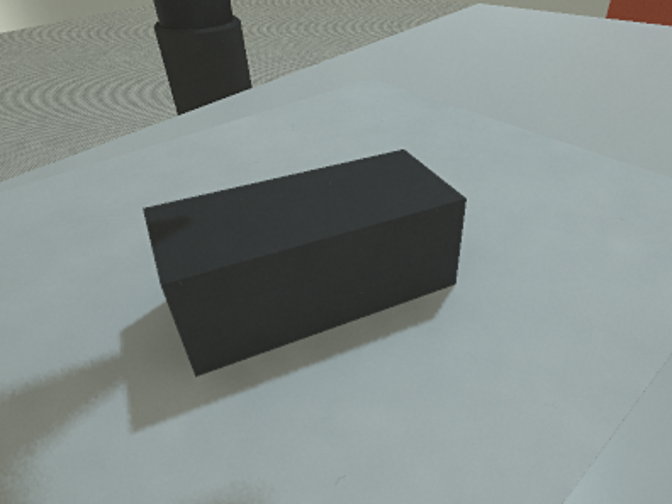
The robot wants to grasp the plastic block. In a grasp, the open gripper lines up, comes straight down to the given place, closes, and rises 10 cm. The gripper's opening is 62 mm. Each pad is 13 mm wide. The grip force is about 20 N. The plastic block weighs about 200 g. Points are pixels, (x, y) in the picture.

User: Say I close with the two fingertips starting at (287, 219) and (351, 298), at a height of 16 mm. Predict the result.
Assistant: It's held firmly, and lifts cleanly.
